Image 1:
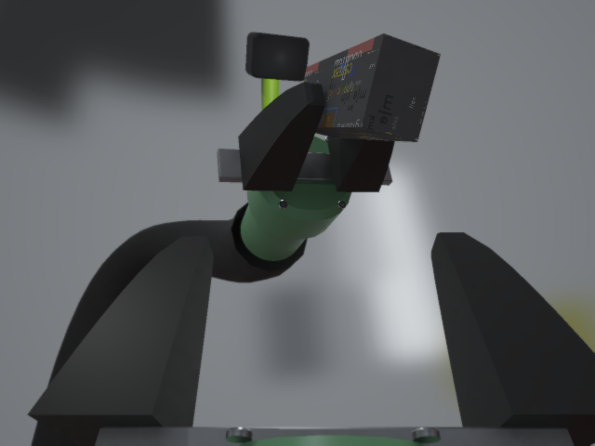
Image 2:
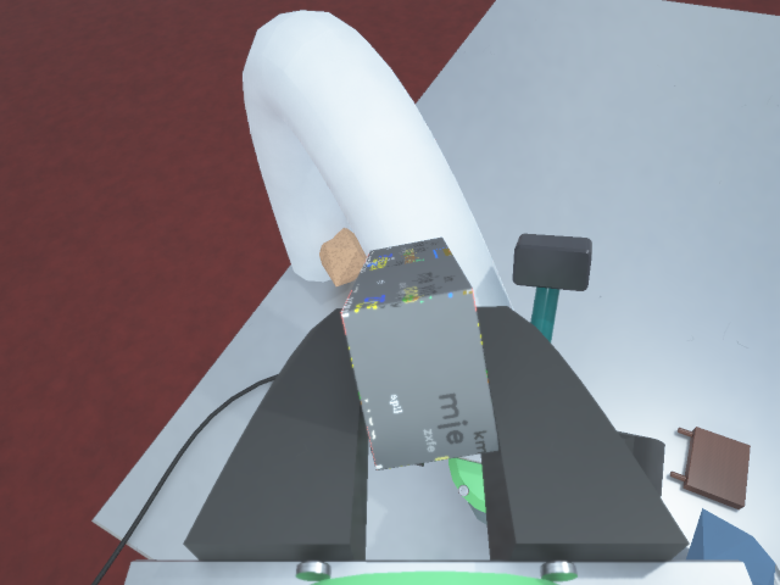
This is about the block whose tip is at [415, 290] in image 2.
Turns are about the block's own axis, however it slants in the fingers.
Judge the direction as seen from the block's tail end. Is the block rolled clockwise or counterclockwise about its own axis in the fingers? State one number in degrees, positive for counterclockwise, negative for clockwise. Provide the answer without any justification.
+10
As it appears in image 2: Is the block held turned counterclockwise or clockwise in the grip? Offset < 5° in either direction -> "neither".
counterclockwise
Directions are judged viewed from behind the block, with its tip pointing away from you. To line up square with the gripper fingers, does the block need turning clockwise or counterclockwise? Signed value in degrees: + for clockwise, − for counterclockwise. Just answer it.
+10
